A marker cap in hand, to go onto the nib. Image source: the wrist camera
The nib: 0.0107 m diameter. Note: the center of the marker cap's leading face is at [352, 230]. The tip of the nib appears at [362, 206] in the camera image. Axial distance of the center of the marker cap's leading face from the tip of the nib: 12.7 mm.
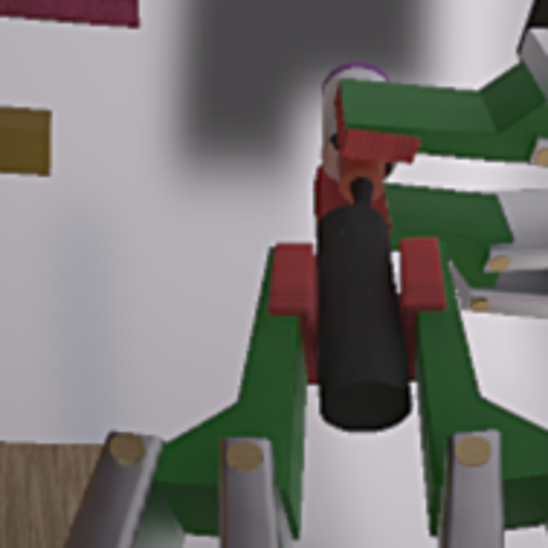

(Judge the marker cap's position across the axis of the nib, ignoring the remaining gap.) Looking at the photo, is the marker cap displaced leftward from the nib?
Yes
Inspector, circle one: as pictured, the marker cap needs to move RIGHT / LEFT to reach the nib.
Right
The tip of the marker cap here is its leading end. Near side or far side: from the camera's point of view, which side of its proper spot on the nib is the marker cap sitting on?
Near side
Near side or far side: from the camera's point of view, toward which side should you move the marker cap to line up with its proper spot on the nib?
Far side
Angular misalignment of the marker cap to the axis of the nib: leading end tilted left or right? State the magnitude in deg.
left, 1 degree
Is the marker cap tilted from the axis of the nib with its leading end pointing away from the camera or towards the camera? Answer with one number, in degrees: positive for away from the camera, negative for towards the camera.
2
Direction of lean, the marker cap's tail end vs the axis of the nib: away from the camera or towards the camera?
towards
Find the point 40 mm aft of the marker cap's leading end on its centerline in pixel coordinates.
[365, 397]
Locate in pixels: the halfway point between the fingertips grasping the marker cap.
[358, 281]
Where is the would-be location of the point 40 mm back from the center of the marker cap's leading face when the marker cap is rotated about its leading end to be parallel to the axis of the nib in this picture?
[359, 403]
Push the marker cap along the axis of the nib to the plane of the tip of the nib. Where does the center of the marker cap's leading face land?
[351, 189]
